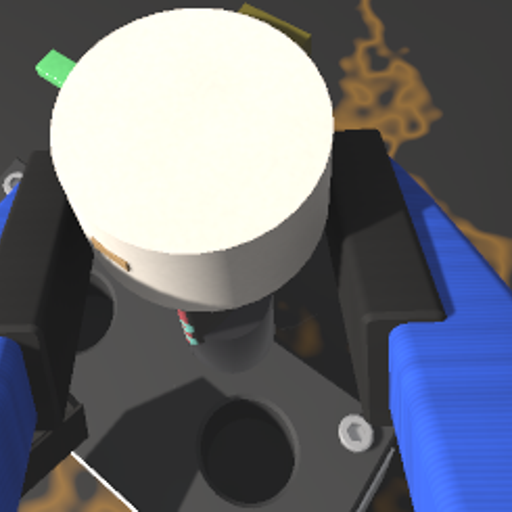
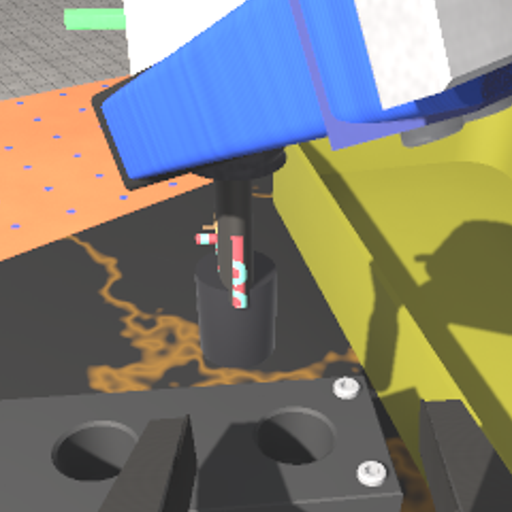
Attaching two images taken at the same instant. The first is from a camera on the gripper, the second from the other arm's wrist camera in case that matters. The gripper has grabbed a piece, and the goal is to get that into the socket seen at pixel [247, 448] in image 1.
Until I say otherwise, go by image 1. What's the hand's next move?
Move the piece 0.7 mm right and 16.5 mm down in the image. Then slide it straight in.
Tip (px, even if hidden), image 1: (229, 327)
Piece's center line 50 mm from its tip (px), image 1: (204, 202)
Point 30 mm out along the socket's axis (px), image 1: (236, 407)
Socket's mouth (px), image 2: (295, 434)
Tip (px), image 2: (238, 346)
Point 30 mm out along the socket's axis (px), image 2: (300, 320)
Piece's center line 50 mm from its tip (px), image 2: (230, 104)
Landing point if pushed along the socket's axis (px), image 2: (239, 401)
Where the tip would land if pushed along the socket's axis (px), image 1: (234, 353)
